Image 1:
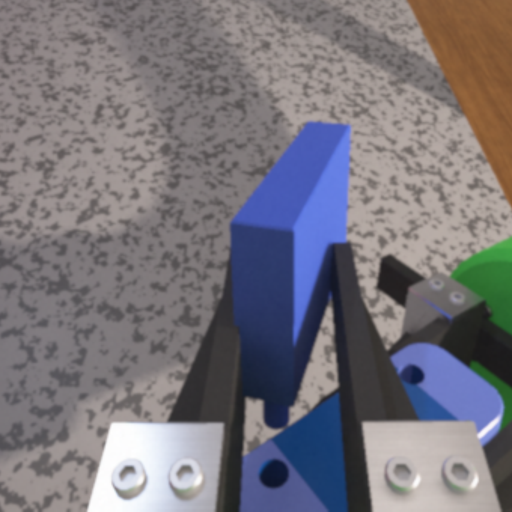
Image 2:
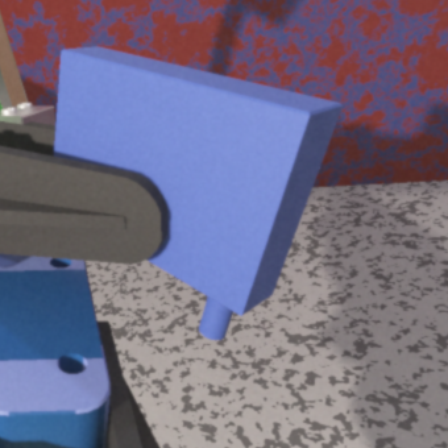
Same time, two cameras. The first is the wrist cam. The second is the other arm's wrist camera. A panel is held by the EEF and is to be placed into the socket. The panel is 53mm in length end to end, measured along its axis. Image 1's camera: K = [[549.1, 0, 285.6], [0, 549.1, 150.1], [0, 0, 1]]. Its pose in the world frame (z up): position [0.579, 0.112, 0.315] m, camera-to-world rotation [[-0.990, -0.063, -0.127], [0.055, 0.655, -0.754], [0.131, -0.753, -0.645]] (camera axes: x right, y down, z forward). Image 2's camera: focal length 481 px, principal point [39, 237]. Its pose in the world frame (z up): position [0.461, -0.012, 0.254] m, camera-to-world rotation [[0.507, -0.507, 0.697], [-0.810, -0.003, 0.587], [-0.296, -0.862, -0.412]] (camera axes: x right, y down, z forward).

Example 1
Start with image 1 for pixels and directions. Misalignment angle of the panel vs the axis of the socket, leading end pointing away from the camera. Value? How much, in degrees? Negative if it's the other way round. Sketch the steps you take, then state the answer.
If it were straight, the panel would be seen about 44° from end-on
It's seen about 48° from end-on
Its rear end leans 48 - 44 = 4° further from the camera, so its leading end points nearer to the camera
=> -4
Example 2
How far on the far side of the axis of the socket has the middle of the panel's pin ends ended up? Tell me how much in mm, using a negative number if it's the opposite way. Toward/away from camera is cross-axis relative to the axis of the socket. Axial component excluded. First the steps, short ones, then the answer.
Image 1: leading end at [300, 353], socket at [348, 419]
Image 2: leading end at [138, 285], socket at [65, 305]
Let g be the gap along the axis, d the offset away from image 1's camera, and s the offset to the right in image 1
s ≈ -12.3 mm
In image 1 it looks 13.8 mm out along the axis: 0.62 g + 0.78 d + 0.05 s = 13.8
In image 2 it looks 5.4 mm out along the axis: 0.81 g - 0.36 d - 0.46 s = 5.4
Solving: g = 5.8 mm, d = 13.8 mm
=> 13.8
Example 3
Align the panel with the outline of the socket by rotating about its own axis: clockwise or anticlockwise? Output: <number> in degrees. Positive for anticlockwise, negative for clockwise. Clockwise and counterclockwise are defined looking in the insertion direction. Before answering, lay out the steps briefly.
Across its leading end, its midline runs from [290, 350] to [311, 355]
Matched to the socket, that would run from [294, 346] to [307, 359]
So it's rolled about 37° anticlockwise
=> -37
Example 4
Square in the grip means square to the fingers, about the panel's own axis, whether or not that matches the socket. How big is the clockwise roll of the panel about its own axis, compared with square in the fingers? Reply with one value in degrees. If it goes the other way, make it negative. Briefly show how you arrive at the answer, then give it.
Across its leading end, its midline runs from [290, 350] to [311, 355]
Square in the fingers, that would run from [289, 353] to [312, 353]
So it's rolled about 16° clockwise
=> 16
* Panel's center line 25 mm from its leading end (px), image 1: [301, 270]
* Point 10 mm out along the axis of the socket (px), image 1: [350, 389]
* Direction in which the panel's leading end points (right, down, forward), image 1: [0.00, 0.93, 0.36]
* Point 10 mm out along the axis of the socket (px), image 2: [66, 272]
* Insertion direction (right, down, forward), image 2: [0.01, 0.89, 0.46]
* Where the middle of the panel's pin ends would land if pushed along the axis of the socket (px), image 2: [136, 303]
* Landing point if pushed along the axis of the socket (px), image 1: [300, 369]
